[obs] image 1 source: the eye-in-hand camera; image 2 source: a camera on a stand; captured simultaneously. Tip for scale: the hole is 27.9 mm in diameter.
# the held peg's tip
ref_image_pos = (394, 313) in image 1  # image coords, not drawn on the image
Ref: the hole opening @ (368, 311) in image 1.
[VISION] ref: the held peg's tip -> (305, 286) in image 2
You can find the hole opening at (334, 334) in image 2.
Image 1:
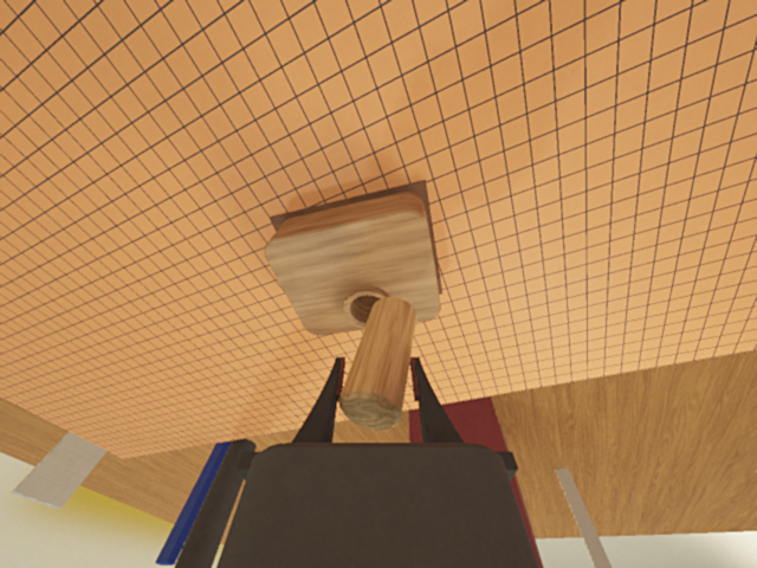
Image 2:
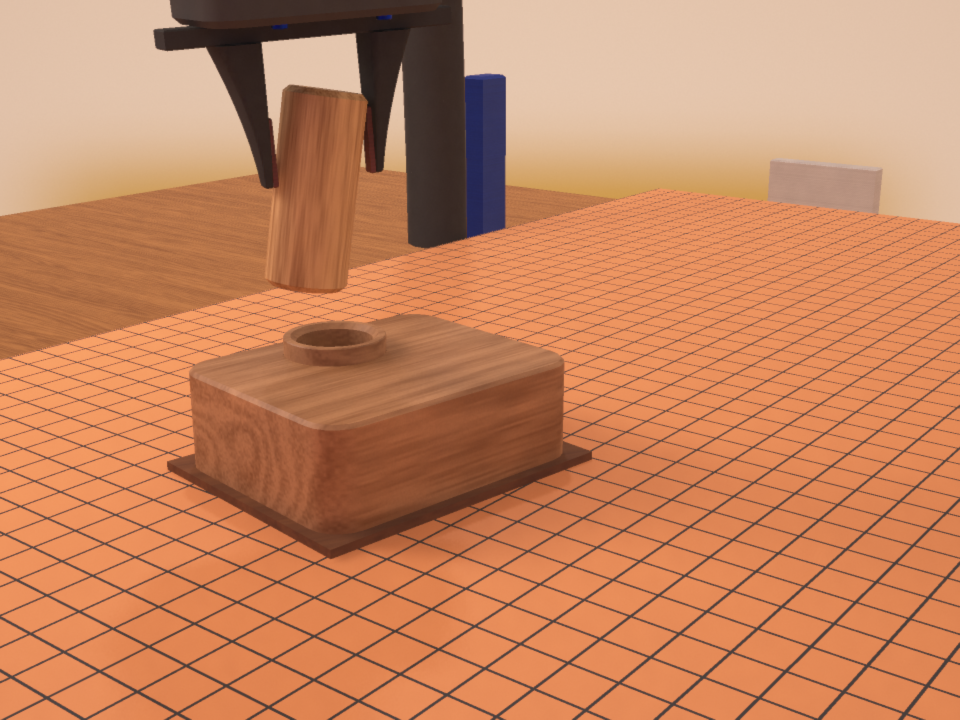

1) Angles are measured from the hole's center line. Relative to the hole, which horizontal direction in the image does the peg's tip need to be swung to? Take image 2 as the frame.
Right
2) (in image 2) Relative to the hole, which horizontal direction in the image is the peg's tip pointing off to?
Left
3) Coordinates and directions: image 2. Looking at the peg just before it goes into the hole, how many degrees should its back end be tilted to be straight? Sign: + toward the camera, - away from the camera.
+4°
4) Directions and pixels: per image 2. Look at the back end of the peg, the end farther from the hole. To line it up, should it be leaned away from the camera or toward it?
Toward it
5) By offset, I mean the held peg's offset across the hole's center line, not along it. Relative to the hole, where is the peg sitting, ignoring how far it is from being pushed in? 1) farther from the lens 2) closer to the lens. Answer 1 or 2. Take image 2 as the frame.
2
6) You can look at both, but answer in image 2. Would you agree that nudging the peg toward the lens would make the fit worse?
Yes
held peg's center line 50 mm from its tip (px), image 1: (376, 384)
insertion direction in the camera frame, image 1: [0.06, -0.58, 0.81]
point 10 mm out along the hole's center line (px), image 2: (333, 307)
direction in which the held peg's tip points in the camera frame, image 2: [-0.13, 0.97, 0.21]
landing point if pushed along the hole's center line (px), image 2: (308, 356)
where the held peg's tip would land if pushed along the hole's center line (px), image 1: (395, 288)
